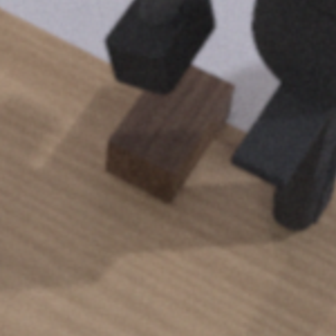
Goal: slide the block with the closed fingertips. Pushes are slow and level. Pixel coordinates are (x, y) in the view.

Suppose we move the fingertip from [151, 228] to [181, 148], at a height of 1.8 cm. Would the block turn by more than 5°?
Yes
